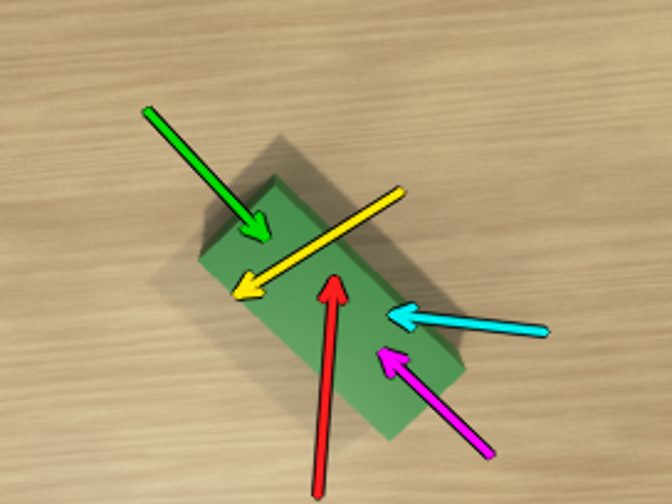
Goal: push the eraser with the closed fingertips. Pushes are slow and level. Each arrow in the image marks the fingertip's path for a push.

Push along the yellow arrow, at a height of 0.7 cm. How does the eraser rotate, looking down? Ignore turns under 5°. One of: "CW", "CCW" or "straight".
CCW

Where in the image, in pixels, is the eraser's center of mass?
(332, 307)

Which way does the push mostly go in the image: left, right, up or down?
left
